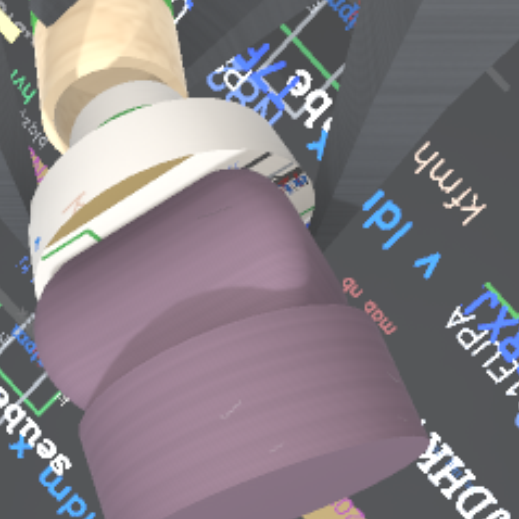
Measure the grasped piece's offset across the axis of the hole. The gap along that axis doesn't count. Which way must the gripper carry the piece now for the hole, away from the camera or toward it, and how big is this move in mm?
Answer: Away from the camera, 3 mm.

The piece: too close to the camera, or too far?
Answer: Too close

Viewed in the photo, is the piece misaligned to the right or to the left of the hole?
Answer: Right

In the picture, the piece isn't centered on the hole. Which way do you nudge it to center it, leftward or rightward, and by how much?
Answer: Leftward, 2 mm

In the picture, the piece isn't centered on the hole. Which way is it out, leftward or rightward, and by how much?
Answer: Rightward, 2 mm

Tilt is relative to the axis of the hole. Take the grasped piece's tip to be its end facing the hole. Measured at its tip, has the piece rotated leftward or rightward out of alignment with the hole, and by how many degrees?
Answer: Leftward, 10.5°

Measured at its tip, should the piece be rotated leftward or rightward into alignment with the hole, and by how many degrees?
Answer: Rightward, 10.5°

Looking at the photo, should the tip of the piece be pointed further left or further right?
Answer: It should be pointed further right.
